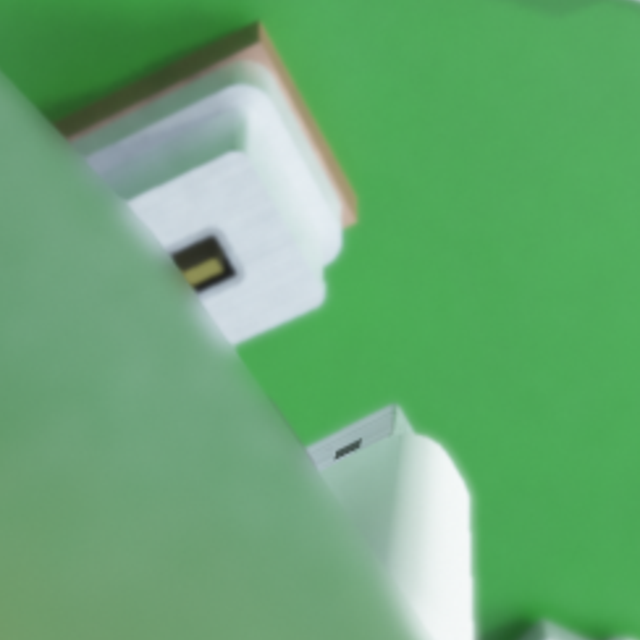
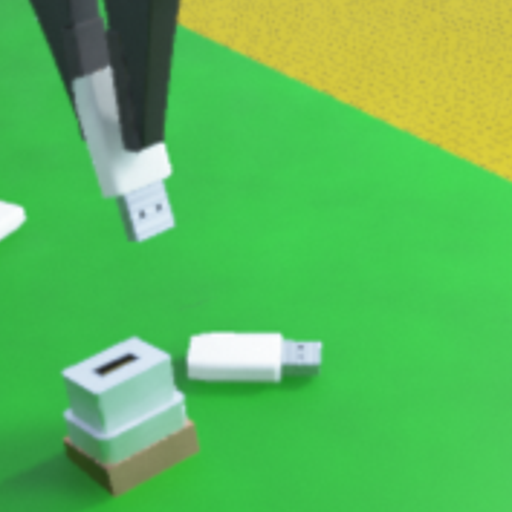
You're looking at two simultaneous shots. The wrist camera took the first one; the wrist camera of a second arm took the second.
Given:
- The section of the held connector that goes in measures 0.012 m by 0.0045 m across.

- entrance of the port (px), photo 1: (167, 281)
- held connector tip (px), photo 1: (337, 466)
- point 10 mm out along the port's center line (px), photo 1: (158, 331)
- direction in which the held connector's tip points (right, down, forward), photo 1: [0.11, -0.20, 0.97]
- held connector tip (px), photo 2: (151, 234)
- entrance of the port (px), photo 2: (116, 364)
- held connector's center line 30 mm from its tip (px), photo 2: (116, 111)
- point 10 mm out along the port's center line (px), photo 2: (109, 331)
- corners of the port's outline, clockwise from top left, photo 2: (92, 370), (129, 352), (139, 358), (102, 376)
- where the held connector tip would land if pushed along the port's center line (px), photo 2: (168, 350)
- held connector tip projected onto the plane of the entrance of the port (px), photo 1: (327, 267)

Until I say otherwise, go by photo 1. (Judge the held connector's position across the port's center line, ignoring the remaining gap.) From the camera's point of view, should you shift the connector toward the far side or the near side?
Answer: The far side

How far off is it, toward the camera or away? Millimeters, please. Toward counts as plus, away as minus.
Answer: +3 mm

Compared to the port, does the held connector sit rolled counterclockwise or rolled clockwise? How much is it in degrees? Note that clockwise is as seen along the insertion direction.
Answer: counterclockwise, 4 degrees

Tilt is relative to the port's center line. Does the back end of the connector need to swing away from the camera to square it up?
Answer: Yes

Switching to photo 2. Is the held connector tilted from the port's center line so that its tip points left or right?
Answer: right

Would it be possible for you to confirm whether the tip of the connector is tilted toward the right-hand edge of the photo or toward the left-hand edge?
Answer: It is tilted toward the right-hand edge.
